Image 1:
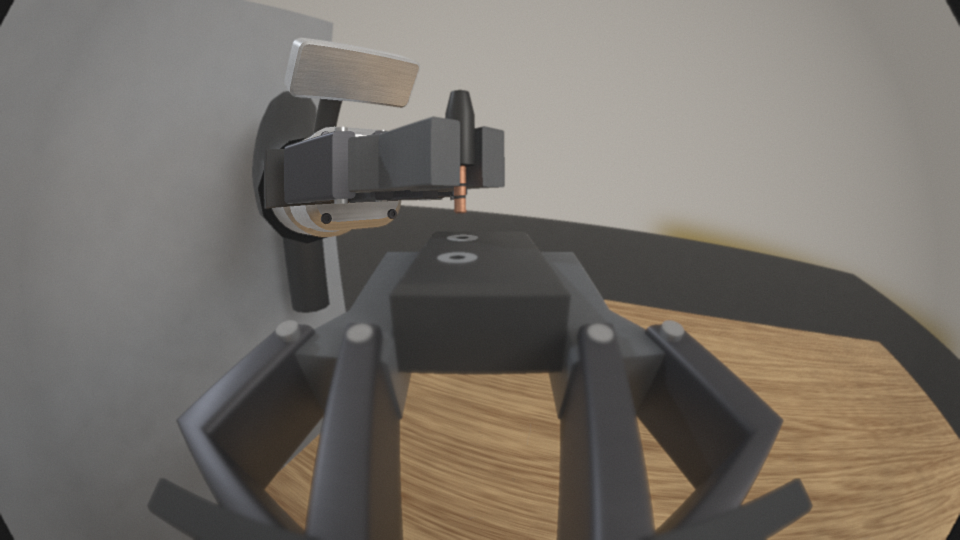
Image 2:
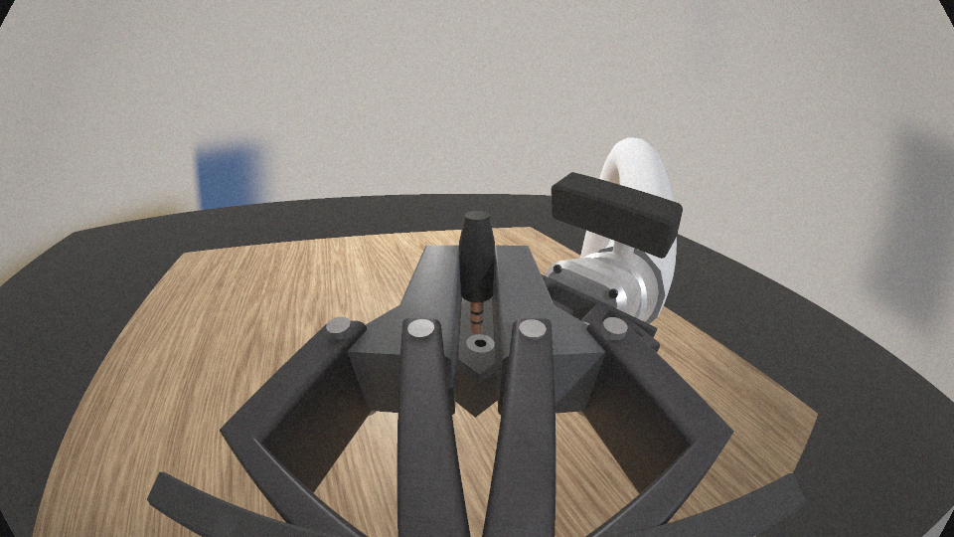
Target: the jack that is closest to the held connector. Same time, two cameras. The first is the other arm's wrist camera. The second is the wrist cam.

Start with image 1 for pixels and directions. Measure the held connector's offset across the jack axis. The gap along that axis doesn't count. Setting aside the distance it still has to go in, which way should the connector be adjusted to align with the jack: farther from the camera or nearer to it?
Nearer

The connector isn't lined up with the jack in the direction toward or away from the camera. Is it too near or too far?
Too far

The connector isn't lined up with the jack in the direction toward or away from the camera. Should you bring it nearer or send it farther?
Nearer

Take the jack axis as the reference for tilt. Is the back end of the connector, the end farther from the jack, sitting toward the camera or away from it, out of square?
Away from it

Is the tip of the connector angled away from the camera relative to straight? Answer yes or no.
no
